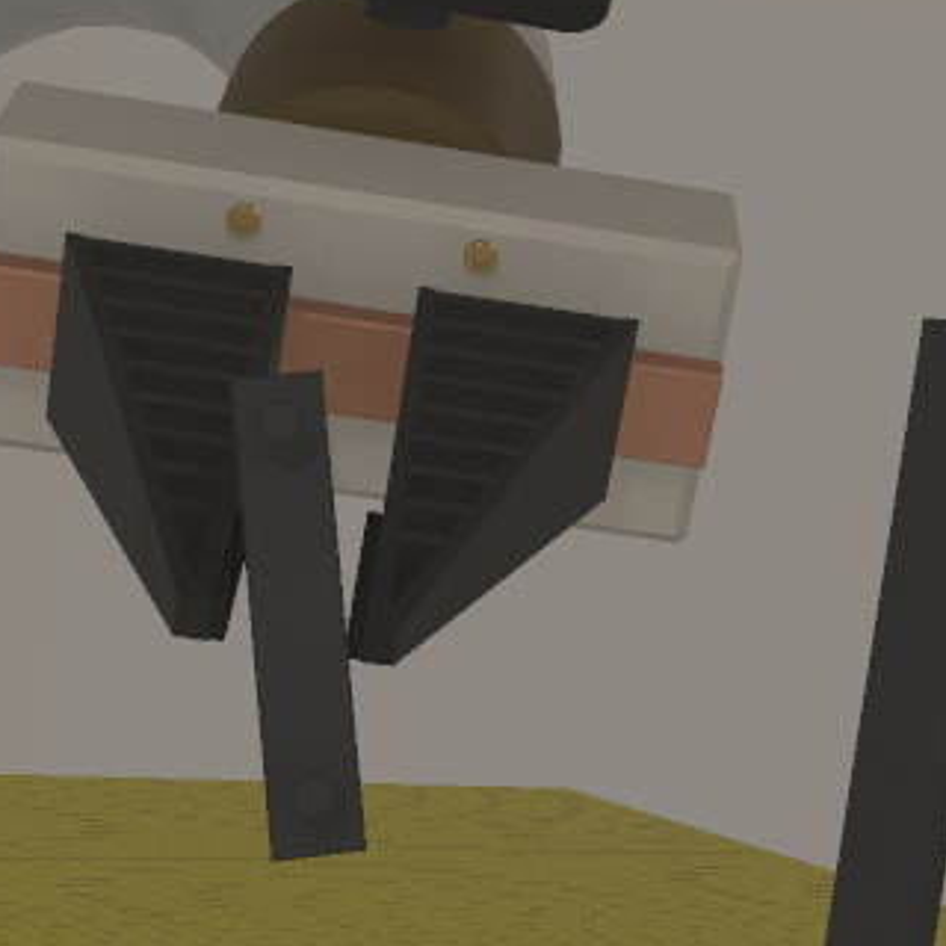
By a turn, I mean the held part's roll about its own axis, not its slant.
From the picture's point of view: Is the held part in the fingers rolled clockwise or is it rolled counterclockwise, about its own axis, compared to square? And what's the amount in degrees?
14° counterclockwise

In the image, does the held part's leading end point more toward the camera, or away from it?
Toward
